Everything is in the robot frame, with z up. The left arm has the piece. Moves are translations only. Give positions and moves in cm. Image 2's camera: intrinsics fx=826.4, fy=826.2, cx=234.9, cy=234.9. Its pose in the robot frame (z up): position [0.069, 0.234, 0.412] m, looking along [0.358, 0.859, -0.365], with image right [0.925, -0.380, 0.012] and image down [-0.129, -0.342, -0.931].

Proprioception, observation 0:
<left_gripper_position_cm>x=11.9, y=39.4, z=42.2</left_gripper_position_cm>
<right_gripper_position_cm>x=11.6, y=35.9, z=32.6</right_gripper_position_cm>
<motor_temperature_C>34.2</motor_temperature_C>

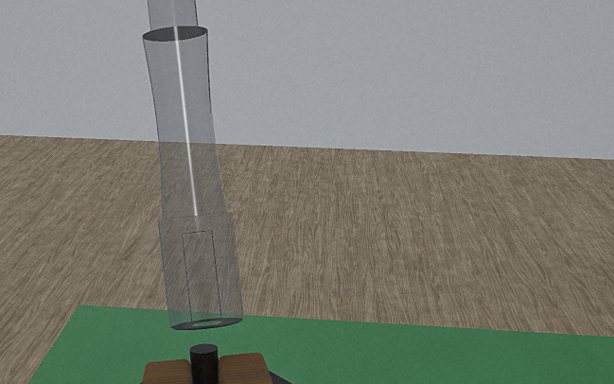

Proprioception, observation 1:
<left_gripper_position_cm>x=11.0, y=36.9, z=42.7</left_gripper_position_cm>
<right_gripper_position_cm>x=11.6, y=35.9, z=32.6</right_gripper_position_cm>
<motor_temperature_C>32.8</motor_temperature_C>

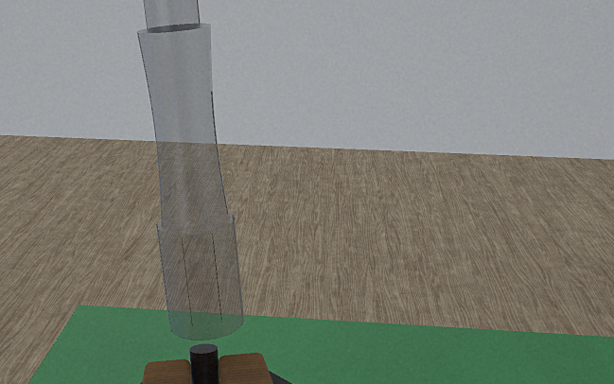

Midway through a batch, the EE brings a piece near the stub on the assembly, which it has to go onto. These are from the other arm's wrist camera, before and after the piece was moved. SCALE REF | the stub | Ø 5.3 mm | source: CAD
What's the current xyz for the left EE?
x=11.0, y=36.9, z=42.7
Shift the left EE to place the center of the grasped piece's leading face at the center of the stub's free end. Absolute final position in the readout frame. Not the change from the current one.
x=10.9, y=36.7, z=42.3
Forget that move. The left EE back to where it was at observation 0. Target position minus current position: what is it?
x=0.9, y=2.5, z=-0.5
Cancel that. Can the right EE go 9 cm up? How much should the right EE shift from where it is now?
x=0.0, y=0.0, z=9.0
